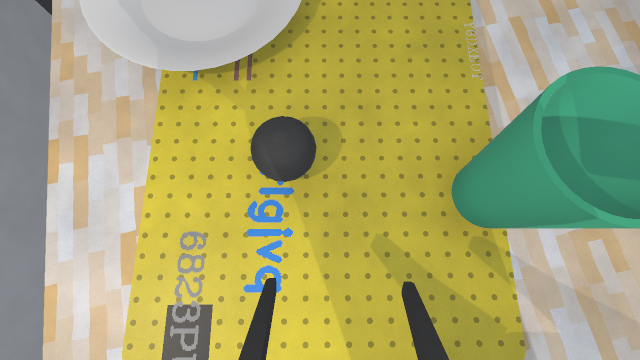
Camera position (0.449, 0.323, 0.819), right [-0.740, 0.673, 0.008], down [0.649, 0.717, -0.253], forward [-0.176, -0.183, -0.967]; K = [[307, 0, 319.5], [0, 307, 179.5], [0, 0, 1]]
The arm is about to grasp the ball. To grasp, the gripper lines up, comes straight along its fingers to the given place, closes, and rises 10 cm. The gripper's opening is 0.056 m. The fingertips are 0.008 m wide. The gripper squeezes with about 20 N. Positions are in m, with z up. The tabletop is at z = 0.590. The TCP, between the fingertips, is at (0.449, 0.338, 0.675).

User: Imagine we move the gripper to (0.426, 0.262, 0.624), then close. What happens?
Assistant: It slips out as the fingers close.
